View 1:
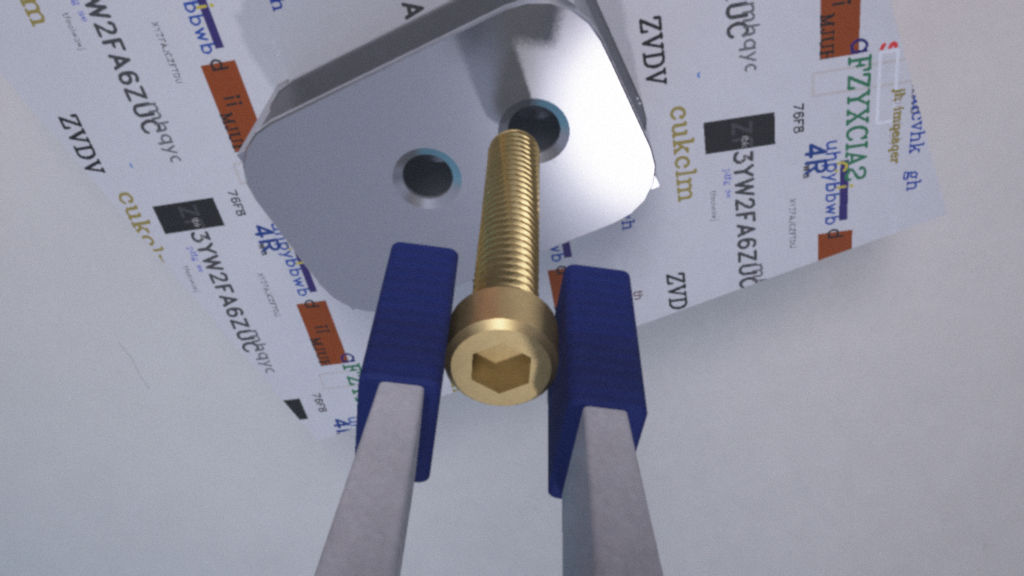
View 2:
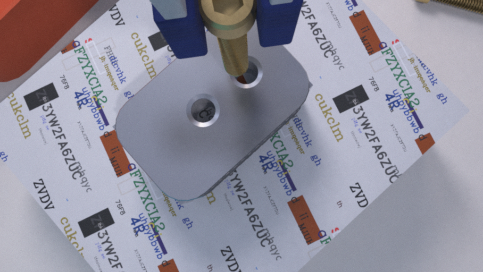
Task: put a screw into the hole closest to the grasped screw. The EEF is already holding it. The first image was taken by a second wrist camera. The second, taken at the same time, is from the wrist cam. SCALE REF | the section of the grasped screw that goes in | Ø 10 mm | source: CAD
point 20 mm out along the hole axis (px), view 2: (245,58)
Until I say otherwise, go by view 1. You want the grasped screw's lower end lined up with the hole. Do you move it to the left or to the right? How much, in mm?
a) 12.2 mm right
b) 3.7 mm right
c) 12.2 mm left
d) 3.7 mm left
b
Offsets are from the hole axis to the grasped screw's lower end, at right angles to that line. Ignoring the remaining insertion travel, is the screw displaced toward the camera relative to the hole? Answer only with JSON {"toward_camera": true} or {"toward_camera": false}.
{"toward_camera": true}
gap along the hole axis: 10.6 mm
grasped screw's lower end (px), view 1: (514,151)
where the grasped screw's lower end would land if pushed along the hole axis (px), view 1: (515,126)
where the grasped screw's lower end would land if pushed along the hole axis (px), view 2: (237,71)
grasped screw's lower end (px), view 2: (236,64)
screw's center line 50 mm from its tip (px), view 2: (229,17)
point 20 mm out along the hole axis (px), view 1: (532,181)
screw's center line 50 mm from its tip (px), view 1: (504,313)
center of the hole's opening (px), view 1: (534,132)
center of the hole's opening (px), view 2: (245,71)
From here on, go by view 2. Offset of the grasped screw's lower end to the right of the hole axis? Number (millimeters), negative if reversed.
-3.8
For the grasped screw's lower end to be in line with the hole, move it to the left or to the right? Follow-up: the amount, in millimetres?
right, 3.8 mm
